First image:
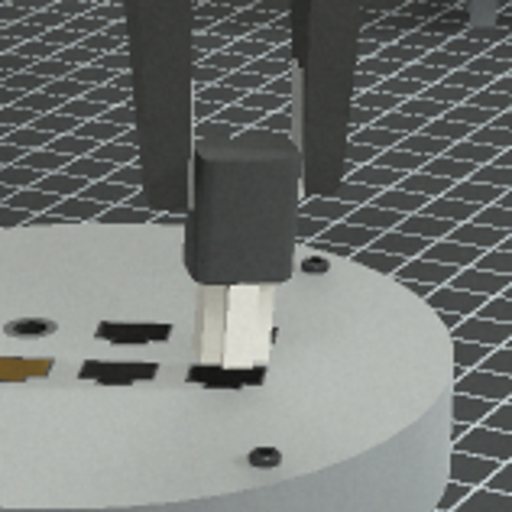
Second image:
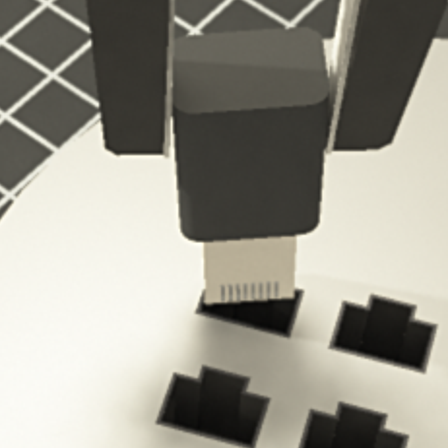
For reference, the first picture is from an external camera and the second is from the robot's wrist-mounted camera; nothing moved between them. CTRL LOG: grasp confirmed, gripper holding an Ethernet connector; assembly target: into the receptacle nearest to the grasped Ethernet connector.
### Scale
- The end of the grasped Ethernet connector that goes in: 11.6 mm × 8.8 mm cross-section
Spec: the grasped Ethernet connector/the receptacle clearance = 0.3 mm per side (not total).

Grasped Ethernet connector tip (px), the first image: (230, 356)
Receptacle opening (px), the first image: (226, 374)
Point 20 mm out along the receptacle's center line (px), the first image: (226, 263)
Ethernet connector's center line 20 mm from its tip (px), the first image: (239, 243)
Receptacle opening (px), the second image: (249, 301)
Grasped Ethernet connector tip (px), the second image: (247, 281)
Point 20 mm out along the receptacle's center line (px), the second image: (261, 203)
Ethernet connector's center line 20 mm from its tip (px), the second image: (247, 176)
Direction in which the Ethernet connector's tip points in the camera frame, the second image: [0.04, 0.44, 0.90]
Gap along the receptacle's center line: 3.6 mm
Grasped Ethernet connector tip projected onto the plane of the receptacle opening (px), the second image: (245, 297)
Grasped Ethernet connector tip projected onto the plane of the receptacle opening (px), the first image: (230, 375)
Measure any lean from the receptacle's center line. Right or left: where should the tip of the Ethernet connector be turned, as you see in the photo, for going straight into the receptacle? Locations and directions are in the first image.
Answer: right
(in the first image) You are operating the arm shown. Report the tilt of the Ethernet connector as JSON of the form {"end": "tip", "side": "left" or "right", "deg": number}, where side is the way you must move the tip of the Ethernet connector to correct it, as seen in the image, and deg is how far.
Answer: {"end": "tip", "side": "right", "deg": 4}
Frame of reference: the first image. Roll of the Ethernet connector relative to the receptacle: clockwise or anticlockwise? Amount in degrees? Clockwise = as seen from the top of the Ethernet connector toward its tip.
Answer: 20° anticlockwise
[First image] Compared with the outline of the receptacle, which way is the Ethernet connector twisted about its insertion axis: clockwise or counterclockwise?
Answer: It's twisted counterclockwise.
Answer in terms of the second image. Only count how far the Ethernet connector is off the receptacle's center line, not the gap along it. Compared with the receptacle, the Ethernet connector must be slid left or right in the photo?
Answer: Right
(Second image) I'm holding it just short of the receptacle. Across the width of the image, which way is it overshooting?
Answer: To the left.
